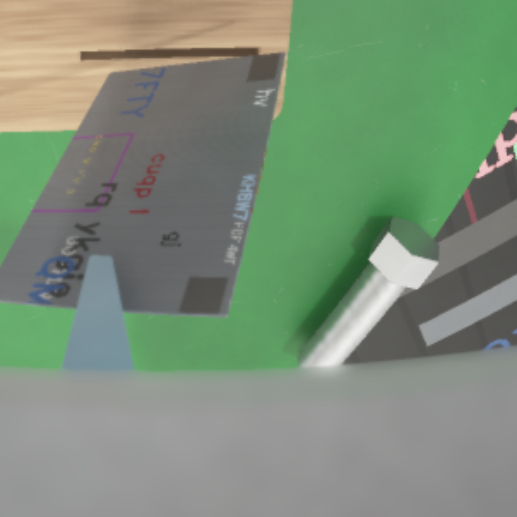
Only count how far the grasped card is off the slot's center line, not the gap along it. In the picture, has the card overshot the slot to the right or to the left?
It has overshot to the right.
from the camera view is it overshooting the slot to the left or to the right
to the right
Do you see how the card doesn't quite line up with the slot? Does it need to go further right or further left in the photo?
It needs to go further left.
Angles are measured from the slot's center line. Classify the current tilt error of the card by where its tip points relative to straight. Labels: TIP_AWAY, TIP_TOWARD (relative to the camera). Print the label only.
TIP_TOWARD
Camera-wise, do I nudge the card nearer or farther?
farther
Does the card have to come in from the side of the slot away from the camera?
No
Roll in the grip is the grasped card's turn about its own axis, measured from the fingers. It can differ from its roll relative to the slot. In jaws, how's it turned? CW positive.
-19.3°
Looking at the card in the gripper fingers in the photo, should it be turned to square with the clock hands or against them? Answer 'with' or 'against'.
with
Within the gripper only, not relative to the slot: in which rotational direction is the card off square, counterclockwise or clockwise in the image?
Counterclockwise
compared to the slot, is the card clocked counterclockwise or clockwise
counterclockwise
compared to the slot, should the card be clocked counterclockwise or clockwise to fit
clockwise
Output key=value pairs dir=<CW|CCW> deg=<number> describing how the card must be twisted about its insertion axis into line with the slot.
dir=CW deg=17.1
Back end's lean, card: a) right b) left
b
